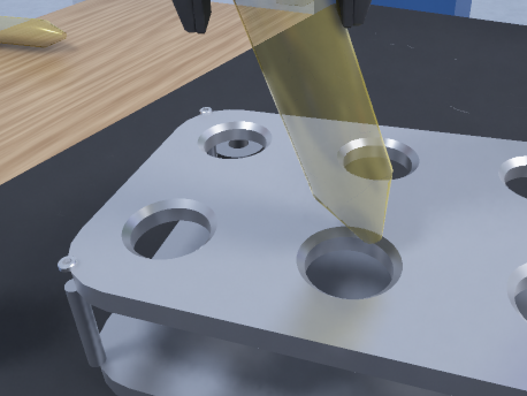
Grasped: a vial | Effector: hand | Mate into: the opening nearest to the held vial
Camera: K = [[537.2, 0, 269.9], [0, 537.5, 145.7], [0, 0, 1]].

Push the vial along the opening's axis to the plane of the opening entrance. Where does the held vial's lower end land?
x=372, y=240
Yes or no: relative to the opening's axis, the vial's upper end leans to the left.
yes
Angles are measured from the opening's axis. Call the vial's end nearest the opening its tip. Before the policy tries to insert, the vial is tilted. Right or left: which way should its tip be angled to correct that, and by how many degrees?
Left, 19 degrees
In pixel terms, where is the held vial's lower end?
x=372, y=237
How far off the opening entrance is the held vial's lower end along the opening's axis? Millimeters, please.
1 mm
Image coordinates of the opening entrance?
x=348, y=260
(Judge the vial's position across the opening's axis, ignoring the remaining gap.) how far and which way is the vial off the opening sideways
6 mm right
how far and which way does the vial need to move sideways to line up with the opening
6 mm left
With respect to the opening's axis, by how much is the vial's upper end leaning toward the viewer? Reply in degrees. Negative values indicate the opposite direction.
-1
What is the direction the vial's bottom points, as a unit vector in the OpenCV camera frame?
[0.36, 0.83, 0.42]
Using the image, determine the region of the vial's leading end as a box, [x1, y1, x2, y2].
[363, 230, 382, 243]
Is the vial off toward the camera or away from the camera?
away from the camera
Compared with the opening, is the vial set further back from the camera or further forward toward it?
Further back
